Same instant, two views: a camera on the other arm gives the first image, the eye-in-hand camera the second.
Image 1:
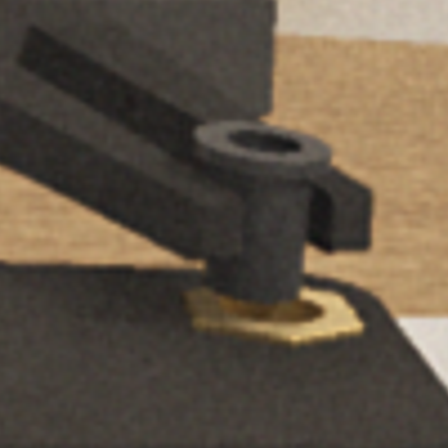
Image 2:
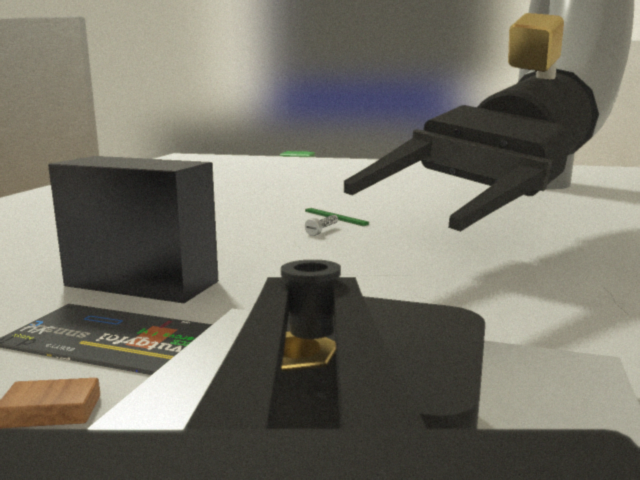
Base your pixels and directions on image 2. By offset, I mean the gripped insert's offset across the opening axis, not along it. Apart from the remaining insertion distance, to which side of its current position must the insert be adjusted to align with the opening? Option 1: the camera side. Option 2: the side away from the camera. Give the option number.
1
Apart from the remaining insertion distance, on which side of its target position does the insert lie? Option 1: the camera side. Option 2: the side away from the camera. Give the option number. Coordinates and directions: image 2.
2
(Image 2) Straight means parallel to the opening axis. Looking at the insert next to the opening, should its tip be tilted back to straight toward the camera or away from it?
Its tip should be tilted back away from the camera.
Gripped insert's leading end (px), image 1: (251, 286)
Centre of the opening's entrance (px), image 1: (271, 307)
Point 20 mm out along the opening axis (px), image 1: (279, 160)
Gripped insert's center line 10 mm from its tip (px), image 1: (258, 213)
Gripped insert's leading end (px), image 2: (311, 330)
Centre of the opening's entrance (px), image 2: (296, 346)
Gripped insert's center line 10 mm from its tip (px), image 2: (311, 298)
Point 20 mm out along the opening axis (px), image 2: (295, 282)
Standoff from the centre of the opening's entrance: 4.0 mm
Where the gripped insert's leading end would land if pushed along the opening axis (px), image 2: (312, 342)
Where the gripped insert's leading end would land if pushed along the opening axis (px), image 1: (250, 315)
